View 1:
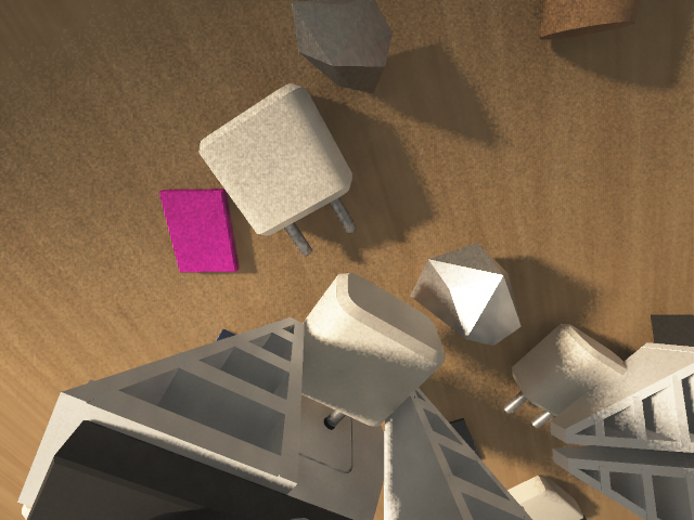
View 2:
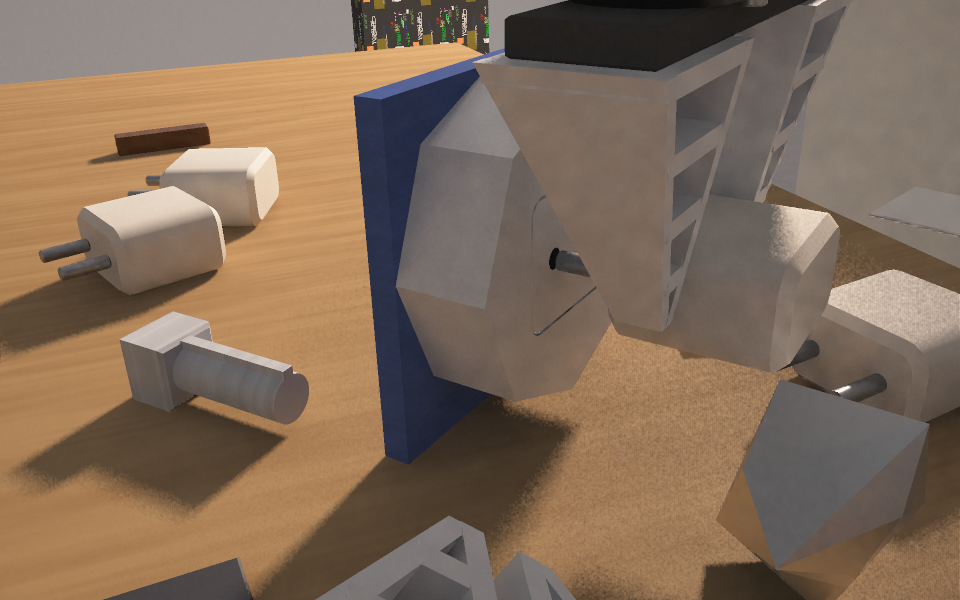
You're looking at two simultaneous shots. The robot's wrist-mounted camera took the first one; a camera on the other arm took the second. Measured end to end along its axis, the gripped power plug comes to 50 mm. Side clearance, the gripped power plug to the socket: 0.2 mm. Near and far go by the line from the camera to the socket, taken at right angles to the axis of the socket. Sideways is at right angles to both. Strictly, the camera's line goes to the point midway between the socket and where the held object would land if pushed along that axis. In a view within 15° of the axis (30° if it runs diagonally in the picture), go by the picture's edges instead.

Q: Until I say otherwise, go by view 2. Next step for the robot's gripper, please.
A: It's lined up and straight, so slide it straight in.

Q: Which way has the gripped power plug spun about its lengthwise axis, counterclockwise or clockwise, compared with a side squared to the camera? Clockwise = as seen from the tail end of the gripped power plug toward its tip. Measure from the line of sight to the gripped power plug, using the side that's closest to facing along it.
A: counterclockwise

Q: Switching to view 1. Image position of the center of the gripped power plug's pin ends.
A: (308, 411)

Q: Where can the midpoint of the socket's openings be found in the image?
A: (306, 413)

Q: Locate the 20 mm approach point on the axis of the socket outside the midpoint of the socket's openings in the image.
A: (337, 377)

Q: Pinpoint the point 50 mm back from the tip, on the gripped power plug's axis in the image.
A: (394, 311)

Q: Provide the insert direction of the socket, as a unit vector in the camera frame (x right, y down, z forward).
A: [-0.55, 0.75, 0.36]

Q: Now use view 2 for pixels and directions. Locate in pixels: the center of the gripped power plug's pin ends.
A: (579, 245)

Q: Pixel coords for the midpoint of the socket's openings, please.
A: (575, 243)

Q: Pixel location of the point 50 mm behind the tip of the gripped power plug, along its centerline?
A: (812, 292)

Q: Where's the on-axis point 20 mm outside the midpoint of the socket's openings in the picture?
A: (660, 261)

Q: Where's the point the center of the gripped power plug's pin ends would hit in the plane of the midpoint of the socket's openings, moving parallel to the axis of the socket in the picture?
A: (574, 244)

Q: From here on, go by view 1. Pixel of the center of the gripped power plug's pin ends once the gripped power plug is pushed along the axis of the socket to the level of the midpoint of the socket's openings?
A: (306, 413)

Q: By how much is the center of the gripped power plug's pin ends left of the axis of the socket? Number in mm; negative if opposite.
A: -0.1
